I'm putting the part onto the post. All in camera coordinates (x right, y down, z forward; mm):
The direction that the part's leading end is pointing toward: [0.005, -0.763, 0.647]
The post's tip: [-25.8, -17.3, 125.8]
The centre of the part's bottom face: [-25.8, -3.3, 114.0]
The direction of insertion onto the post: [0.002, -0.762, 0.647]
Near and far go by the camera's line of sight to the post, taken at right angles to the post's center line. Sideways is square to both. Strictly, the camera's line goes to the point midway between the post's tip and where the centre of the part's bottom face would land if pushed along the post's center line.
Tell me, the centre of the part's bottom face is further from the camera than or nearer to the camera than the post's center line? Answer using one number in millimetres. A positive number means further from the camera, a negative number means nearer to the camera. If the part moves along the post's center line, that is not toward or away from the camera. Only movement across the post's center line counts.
0.0

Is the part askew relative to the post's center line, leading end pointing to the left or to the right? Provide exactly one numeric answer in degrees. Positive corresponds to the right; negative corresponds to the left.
0

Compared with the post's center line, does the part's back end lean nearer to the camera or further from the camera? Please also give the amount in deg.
0 degrees

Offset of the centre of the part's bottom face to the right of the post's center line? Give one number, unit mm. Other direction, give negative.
0.0
